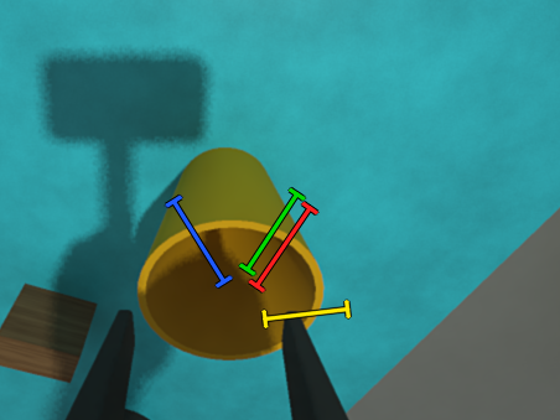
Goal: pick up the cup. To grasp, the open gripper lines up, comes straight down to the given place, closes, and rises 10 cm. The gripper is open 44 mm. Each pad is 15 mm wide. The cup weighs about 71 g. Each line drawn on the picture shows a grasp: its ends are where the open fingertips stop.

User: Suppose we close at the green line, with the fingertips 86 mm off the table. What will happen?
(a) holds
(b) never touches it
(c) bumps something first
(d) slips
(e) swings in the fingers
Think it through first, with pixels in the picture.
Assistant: Open fingertips: [247, 269] and [296, 194]
Way in: clear.
The fingers overlap it by 7 mm from their tips.
Width at the pads: 5 mm
Once gripped, the pads press on it head-on.
Weight: about 71 g
Center of mass: [226, 228], 39 mm horizontally from the middle of where it's gripped
The pads can hold that.
Answer: a
